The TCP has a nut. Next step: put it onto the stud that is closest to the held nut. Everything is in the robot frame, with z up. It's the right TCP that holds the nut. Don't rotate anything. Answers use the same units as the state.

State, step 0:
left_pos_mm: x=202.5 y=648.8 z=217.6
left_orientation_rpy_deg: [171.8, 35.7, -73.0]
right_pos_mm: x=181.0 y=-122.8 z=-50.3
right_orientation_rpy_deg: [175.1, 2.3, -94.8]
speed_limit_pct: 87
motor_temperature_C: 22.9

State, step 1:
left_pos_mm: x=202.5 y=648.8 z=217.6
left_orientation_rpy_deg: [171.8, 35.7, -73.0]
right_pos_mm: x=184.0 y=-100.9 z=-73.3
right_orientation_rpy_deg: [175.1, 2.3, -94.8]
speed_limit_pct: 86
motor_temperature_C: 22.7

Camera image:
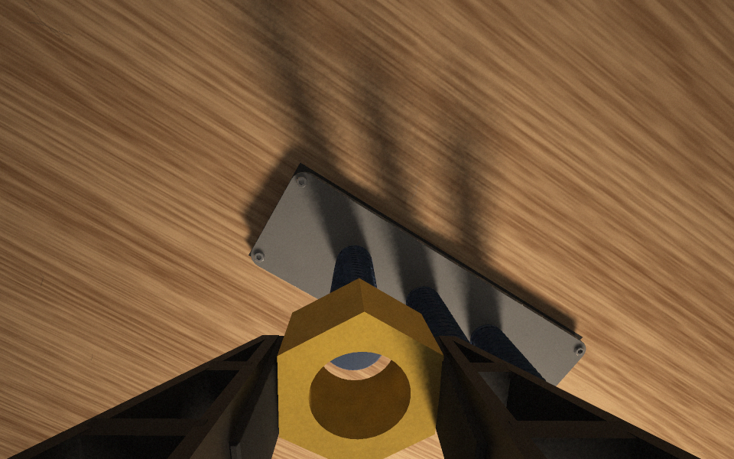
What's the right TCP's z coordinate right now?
-73.3
